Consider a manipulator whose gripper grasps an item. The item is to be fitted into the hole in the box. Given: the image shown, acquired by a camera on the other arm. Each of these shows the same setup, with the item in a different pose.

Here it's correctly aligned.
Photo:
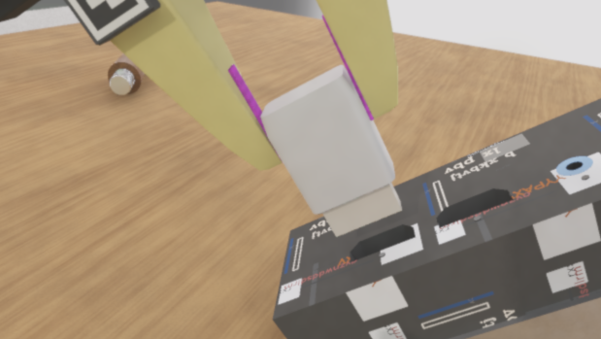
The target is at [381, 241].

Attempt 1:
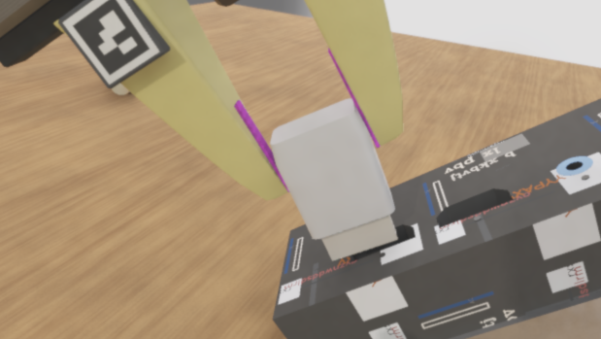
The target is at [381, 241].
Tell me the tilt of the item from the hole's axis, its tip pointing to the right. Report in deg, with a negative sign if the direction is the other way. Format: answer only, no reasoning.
-5

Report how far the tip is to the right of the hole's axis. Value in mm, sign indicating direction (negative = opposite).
-5.2

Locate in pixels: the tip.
[363, 242]

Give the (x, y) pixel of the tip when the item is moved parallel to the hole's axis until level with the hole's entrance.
[366, 248]

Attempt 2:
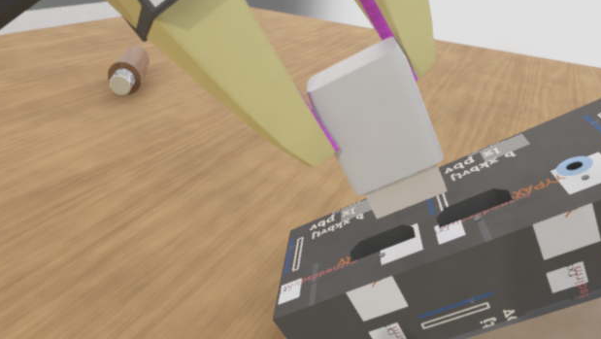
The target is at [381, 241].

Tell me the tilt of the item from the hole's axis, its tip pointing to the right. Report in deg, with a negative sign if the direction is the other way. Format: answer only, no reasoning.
-1

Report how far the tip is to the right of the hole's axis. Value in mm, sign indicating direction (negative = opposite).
+13.9

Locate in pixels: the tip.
[409, 197]

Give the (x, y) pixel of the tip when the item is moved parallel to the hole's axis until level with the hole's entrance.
[422, 226]
